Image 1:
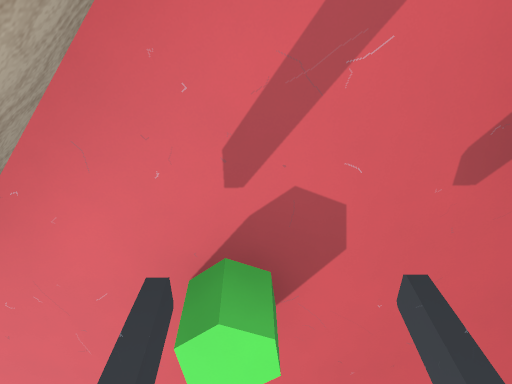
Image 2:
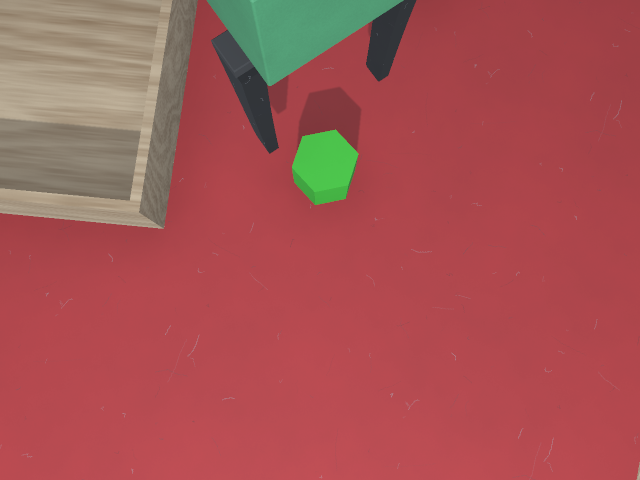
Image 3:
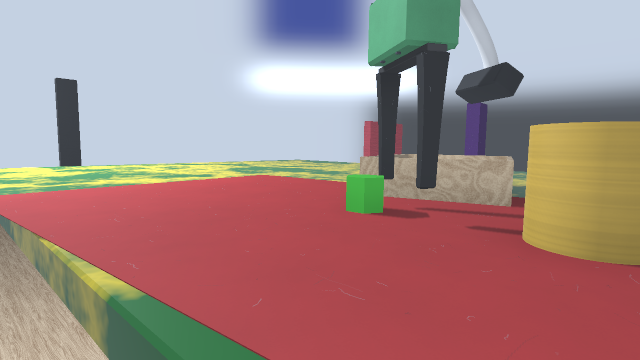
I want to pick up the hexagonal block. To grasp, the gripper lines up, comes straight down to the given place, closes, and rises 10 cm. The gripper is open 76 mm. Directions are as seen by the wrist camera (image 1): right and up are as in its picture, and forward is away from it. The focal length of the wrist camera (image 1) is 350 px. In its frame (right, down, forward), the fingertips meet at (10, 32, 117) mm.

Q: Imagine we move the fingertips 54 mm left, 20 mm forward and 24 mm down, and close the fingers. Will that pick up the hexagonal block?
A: No

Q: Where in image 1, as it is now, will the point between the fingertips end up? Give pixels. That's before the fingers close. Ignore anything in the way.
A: (143, 336)
